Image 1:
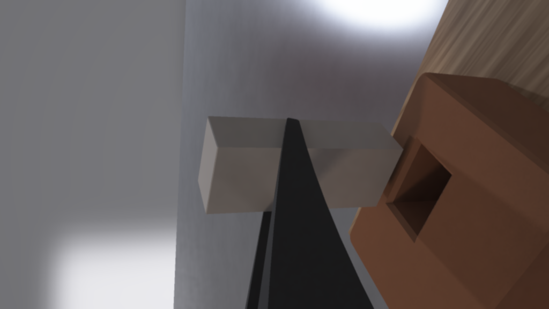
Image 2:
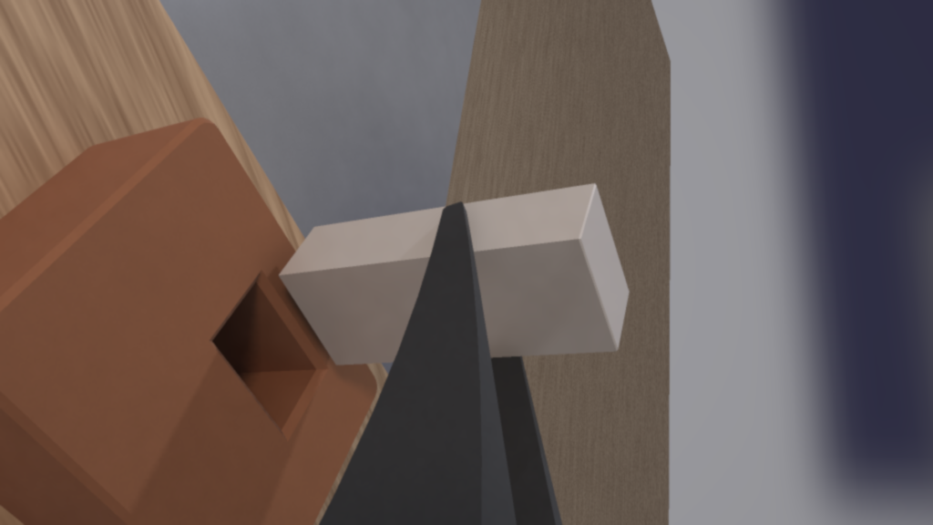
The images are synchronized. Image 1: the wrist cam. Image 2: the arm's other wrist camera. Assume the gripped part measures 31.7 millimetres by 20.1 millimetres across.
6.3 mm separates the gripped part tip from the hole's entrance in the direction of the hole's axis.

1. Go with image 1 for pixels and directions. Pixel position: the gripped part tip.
[378, 164]
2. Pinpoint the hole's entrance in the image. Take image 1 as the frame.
[415, 190]
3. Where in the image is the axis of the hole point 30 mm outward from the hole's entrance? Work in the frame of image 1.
[352, 192]
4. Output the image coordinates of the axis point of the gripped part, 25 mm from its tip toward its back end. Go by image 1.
[329, 165]
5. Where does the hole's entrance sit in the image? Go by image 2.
[274, 356]
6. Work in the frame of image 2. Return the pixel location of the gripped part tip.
[324, 296]
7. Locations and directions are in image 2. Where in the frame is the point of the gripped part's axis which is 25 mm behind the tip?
[404, 288]
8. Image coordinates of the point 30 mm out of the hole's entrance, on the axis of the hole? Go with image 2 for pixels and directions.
[373, 350]
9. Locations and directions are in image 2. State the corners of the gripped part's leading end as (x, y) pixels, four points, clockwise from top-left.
[313, 226], [364, 314], [335, 365], [277, 275]
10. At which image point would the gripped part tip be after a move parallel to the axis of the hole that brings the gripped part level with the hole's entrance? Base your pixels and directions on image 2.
[305, 298]
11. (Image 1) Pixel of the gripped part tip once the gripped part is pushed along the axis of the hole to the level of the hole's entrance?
[390, 164]
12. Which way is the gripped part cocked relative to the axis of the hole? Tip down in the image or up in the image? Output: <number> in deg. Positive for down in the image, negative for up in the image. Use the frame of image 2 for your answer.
0
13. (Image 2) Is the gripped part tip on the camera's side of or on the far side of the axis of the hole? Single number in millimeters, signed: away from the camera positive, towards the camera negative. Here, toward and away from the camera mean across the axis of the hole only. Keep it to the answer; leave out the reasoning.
14
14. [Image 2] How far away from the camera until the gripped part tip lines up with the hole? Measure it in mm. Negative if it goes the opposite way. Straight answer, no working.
-14
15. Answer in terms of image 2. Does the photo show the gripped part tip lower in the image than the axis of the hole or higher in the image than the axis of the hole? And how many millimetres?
14 mm higher
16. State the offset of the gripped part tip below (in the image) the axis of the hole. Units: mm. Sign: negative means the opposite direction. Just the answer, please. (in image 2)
-14
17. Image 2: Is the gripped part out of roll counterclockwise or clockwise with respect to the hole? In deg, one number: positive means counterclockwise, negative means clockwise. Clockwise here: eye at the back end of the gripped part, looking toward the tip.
-1
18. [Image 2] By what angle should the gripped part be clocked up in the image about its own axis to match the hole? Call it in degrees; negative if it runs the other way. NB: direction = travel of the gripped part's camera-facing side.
-1
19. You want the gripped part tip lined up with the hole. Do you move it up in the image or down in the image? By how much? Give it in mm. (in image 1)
11 mm down
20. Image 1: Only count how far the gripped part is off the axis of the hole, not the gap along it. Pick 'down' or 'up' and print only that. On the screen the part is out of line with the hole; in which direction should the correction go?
down
